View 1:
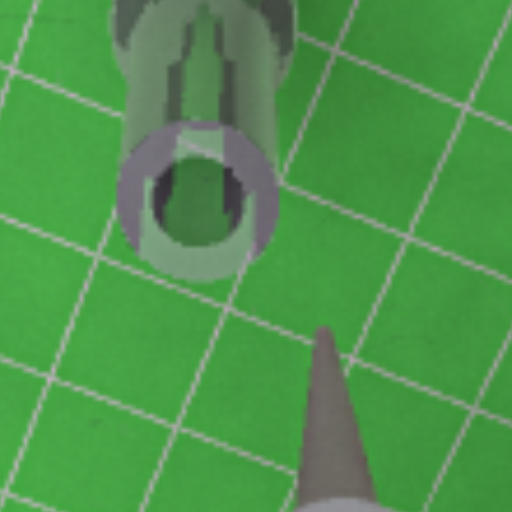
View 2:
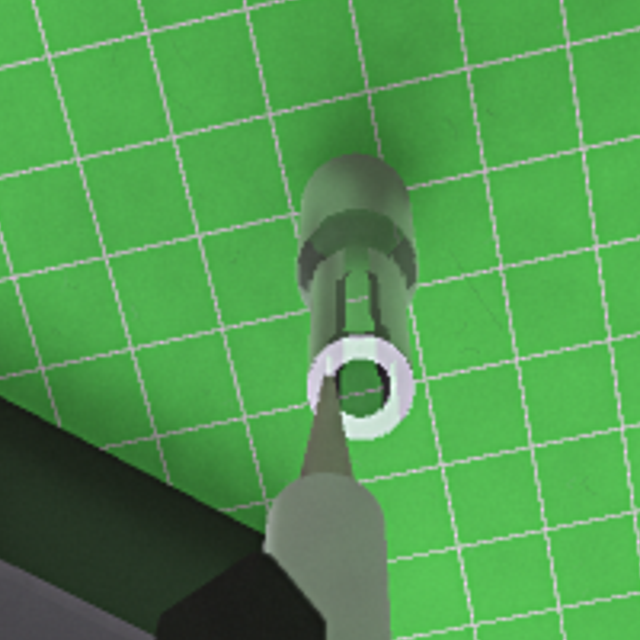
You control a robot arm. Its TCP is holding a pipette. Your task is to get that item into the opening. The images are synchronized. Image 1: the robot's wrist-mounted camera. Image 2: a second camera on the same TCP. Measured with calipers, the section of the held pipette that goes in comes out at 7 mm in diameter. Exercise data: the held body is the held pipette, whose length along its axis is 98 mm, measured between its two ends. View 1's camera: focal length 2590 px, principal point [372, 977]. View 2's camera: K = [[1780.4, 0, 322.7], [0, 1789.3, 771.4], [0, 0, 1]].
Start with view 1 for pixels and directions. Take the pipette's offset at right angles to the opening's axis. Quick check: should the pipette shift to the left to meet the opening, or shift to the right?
It should shift to the left.
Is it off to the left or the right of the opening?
right
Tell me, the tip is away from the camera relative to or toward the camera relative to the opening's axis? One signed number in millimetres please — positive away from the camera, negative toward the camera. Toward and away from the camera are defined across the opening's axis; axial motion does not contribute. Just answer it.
2
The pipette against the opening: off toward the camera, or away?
away
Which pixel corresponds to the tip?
[323, 334]
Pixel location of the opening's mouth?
[197, 202]
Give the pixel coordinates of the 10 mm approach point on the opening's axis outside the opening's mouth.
[196, 242]
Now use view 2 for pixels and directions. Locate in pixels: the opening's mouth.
[360, 388]
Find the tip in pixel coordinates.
[328, 380]
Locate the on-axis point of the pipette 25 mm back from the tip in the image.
[327, 461]
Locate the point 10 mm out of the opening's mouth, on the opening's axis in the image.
[361, 415]
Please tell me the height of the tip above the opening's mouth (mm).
24
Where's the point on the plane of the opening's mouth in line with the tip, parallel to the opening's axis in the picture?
[329, 316]
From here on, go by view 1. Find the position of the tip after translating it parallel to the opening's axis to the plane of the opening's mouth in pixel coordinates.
[315, 227]
